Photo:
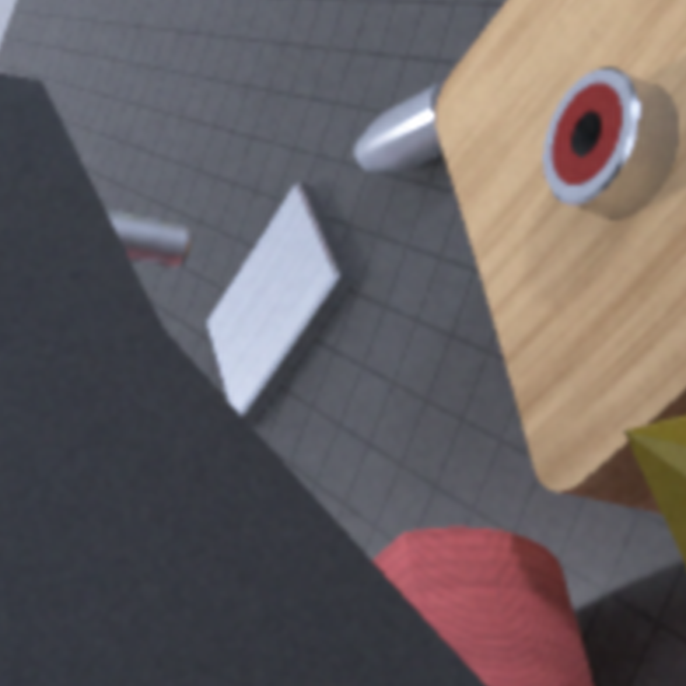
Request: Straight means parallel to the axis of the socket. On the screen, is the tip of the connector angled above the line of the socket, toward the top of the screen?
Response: Yes

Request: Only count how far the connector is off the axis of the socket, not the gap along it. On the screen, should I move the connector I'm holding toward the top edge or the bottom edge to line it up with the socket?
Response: top

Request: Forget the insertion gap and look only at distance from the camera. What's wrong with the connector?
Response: Too far from the camera.

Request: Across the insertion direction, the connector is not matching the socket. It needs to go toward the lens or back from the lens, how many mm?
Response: Toward the lens, 1.7 mm.
